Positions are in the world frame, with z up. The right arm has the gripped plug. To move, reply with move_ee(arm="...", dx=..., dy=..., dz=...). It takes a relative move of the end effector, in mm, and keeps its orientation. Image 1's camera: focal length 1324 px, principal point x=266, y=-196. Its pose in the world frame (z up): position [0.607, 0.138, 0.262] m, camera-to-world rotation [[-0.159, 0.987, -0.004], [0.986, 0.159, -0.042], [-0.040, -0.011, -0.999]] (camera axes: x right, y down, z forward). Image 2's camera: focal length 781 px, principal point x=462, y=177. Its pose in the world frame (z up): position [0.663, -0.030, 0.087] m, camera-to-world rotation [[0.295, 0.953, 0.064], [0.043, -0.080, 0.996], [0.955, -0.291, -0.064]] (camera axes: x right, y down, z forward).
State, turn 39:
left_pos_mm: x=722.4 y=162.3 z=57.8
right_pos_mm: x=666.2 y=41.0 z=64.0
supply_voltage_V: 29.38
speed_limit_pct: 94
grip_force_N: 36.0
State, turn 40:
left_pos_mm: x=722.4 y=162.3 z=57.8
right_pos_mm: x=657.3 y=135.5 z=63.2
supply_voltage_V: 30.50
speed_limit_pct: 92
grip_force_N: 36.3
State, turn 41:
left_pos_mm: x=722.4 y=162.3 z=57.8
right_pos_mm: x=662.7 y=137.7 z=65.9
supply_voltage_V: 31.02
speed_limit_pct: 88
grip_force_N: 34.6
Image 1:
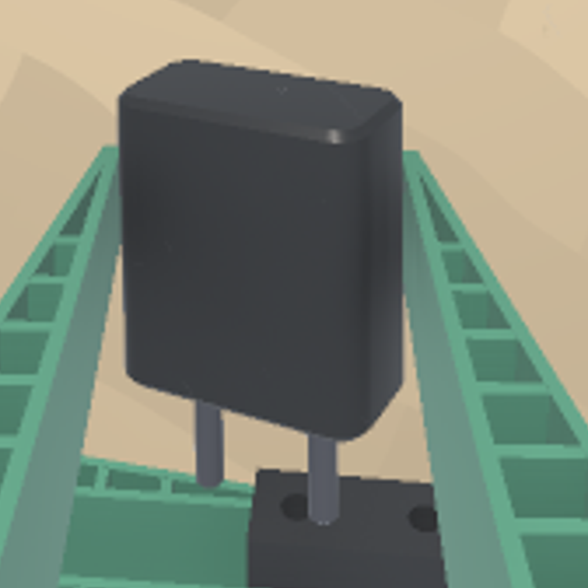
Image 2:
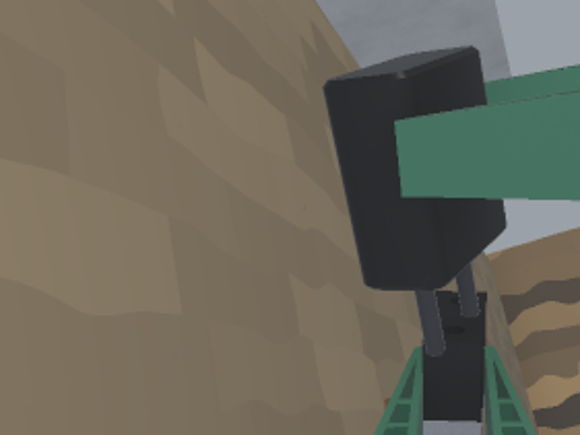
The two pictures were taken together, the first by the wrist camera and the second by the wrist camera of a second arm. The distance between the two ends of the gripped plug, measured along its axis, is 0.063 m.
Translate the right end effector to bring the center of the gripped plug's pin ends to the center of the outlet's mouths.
move_ee(arm="right", dx=-0.6, dy=14.4, dz=0.0)

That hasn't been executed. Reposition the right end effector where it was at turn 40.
move_ee(arm="right", dx=-5.4, dy=-2.2, dz=-2.7)

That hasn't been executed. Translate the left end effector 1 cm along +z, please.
move_ee(arm="left", dx=0.0, dy=0.0, dz=10.0)
